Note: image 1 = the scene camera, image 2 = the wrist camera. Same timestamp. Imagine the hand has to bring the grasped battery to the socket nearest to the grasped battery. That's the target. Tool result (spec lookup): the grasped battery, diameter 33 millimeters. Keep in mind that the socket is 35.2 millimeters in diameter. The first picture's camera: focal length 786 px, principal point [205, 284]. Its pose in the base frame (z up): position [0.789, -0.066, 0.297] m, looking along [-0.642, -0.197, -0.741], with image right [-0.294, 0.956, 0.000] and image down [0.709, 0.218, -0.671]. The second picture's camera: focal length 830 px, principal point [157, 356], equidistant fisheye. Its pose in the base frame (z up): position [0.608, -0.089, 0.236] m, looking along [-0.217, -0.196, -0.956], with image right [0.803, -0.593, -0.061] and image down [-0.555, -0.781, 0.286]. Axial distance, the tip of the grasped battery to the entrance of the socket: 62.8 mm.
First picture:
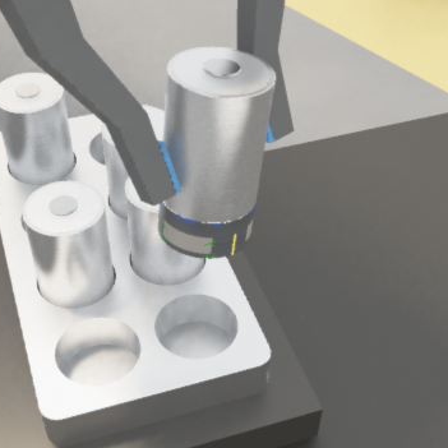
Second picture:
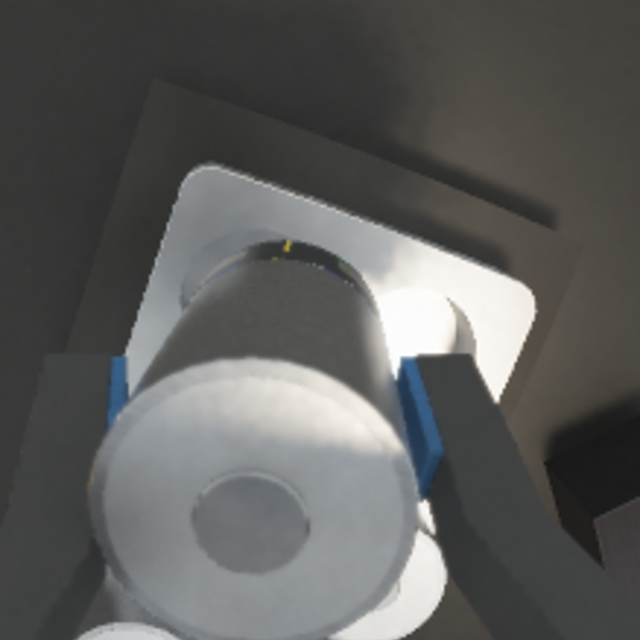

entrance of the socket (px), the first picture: [196, 325]
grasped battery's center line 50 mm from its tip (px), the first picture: [218, 102]
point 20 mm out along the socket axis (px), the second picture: [257, 321]
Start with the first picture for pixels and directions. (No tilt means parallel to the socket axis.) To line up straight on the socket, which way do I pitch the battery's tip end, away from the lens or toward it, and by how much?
Away from the lens, 6°
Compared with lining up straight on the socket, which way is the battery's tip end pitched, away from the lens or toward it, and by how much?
Toward the lens, 6°
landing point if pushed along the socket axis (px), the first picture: [204, 339]
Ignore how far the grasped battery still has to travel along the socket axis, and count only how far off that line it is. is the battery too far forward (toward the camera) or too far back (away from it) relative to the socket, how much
too far forward, 8 mm
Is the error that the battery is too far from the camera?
No
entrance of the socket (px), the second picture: [252, 300]
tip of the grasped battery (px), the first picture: [204, 229]
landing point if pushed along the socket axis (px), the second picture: [261, 268]
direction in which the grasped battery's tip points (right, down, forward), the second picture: [0.19, -0.31, 0.93]
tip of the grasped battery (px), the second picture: [284, 337]
